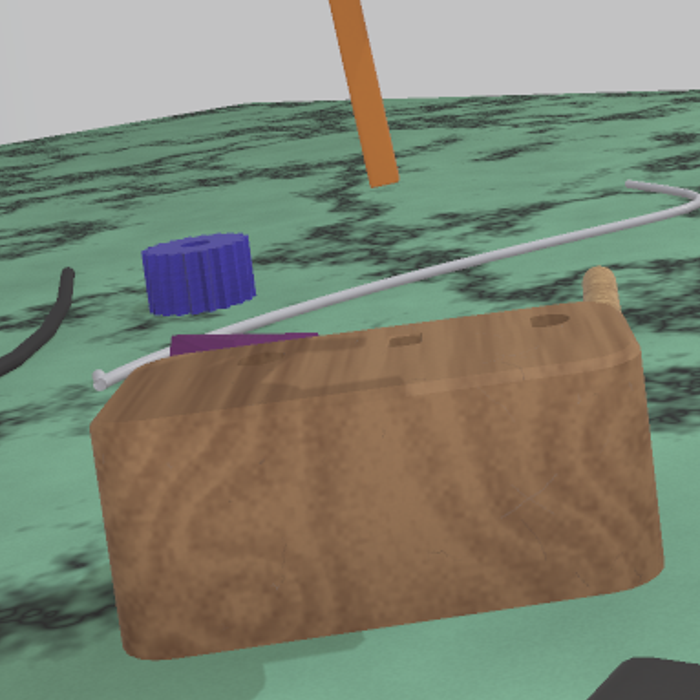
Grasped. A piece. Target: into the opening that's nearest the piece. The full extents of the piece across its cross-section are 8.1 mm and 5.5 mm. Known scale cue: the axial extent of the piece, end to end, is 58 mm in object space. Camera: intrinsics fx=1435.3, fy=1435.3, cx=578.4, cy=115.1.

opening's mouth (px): (404, 339)
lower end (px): (385, 183)
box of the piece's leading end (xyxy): [370, 178, 399, 188]
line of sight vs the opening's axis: 76°
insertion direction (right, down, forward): [0.11, 0.99, 0.10]
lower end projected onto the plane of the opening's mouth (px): (405, 340)
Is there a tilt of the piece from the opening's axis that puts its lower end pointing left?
no
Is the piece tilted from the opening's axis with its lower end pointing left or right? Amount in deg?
5° right
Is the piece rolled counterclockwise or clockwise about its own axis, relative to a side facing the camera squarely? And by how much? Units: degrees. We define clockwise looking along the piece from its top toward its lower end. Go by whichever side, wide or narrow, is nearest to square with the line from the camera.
3° clockwise
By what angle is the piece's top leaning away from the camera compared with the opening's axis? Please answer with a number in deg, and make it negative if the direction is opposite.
2
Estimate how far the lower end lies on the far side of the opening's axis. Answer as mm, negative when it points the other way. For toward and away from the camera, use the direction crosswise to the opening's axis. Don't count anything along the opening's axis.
-0.8
